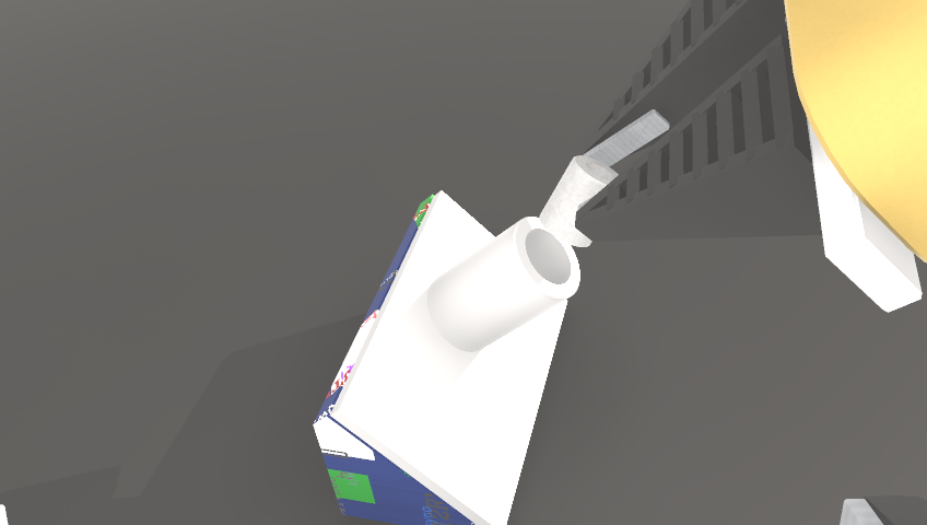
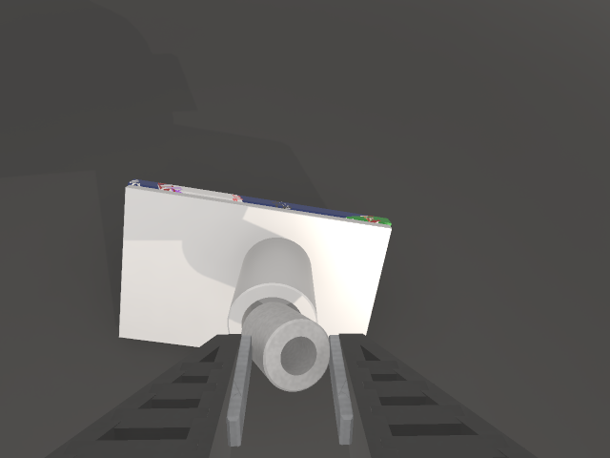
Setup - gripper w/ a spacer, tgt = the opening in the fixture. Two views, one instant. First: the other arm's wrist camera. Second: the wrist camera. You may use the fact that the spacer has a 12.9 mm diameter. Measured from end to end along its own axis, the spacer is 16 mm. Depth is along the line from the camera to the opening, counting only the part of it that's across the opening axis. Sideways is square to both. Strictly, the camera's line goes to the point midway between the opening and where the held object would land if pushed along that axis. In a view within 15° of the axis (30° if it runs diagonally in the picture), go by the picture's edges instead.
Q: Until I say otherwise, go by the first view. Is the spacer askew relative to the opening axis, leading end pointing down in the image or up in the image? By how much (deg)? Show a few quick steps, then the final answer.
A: Leading end at (565,229)
10 mm back along its center line: (587,192)
If it were straight, that would be at (597,208)
The difference has a component of 18.7 px up in the image
At about 4.63 px/mm, that's 18.7 / 4.63 = 4.0 mm
Its tail end leans asin(4.0 / 10) = 24° that way, so its leading end points down in the image
So: down, 24 deg

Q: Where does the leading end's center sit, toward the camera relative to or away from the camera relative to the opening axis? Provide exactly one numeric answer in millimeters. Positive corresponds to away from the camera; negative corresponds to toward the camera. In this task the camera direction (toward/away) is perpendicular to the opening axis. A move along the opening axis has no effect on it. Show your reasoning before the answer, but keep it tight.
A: The first view: leading end at (565,229), opening at (548,256)
The second view: leading end at (271,332), opening at (272,325)
Let g be the gap along the axis, d the offset away from the first view's camera, and s the offset downward in the first view
s ≈ -3.0 mm
In the first view it looks 6.2 mm out along the axis: 0.82 g + 0.57 d = 6.2
In the second view it looks -0.1 mm across the axis (right is positive): 0.87 d - 0.5 s = -0.1
Solving: g = 8.8 mm, d = -1.8 mm
So: -1.8
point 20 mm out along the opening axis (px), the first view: (612,215)
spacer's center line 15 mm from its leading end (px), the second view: (297,354)
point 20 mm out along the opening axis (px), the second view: (268,380)
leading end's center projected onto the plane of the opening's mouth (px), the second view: (273,311)
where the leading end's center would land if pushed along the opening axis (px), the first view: (537,247)
